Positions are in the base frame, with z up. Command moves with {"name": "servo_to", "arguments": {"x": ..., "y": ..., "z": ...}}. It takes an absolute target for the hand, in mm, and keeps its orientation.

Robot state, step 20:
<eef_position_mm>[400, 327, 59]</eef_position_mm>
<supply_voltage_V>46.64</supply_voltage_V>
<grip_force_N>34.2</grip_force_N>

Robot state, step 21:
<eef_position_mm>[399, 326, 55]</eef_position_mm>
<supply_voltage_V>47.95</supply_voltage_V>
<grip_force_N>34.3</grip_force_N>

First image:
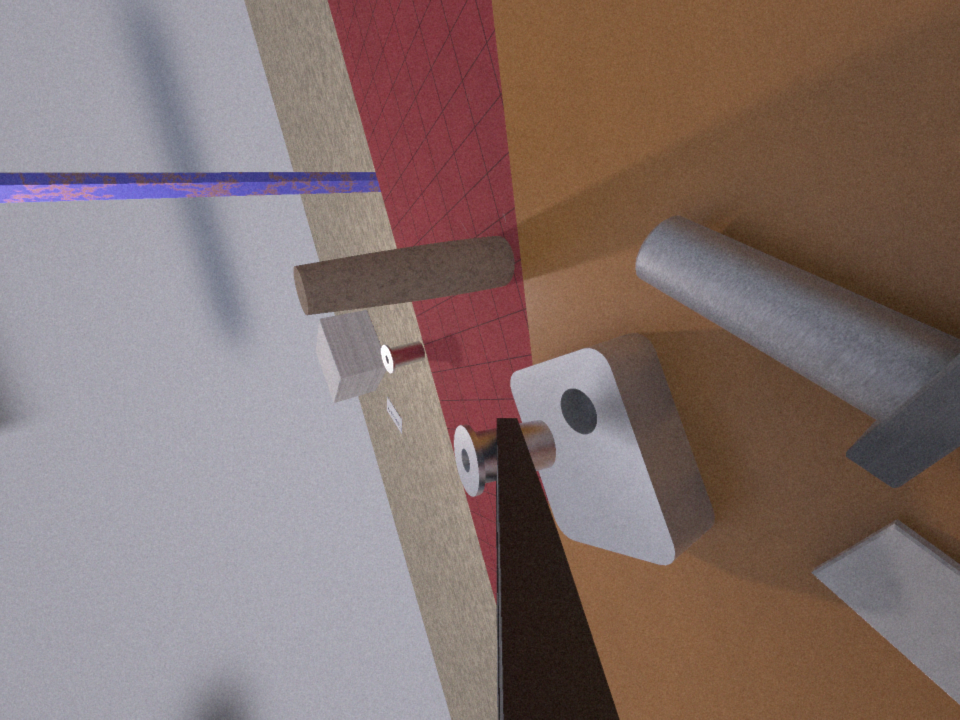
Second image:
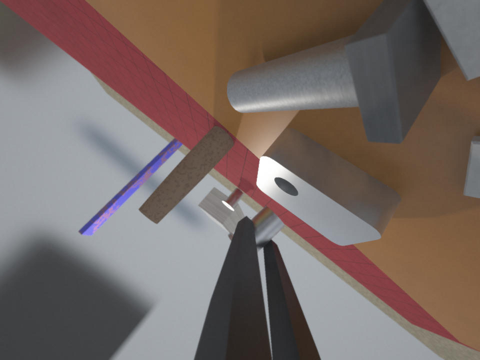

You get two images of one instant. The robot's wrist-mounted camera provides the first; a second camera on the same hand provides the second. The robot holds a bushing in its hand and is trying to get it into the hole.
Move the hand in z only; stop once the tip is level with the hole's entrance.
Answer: {"name": "servo_to", "arguments": {"x": 399, "y": 326, "z": 37}}
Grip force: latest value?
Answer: 34.3 N
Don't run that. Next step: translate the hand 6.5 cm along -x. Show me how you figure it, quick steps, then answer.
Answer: Now at [399, 326, 55]
Move by [-65, 0, 0]
x: 399 - 65 = 334
y: 326 + 0 = 326
z: 55 + 0 = 55
=> {"name": "servo_to", "arguments": {"x": 334, "y": 326, "z": 55}}
